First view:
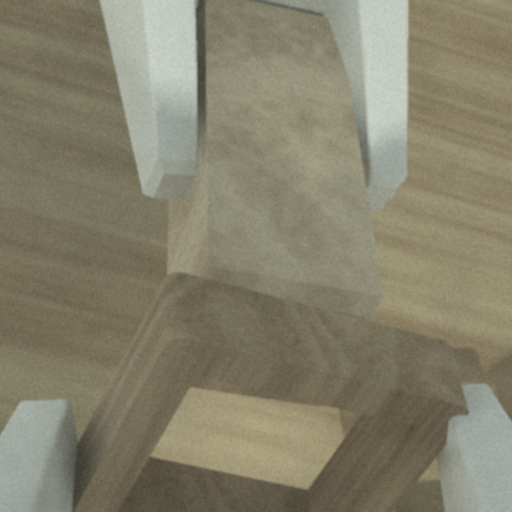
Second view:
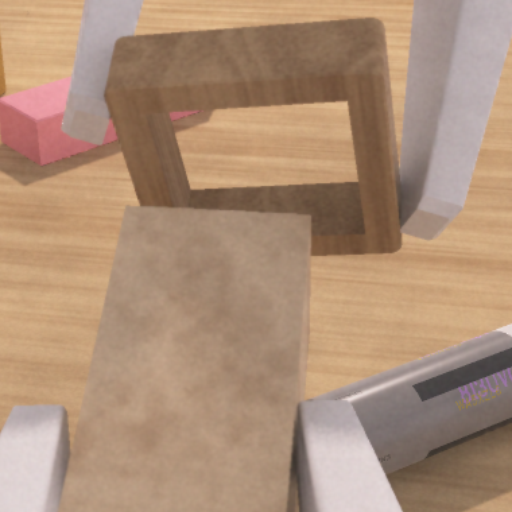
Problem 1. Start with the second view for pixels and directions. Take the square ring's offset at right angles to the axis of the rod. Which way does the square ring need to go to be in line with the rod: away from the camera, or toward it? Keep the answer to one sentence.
It needs to go away from the camera.
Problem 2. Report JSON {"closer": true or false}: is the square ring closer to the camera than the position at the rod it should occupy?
{"closer": true}
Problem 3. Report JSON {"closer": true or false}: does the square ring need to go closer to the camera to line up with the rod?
{"closer": false}
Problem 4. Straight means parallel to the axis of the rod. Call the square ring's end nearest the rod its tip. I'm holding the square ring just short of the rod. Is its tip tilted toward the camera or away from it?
Away from the camera.
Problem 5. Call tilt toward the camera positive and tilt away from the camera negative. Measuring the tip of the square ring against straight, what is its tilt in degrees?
-3°
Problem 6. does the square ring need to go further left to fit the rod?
yes
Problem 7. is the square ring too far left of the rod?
no
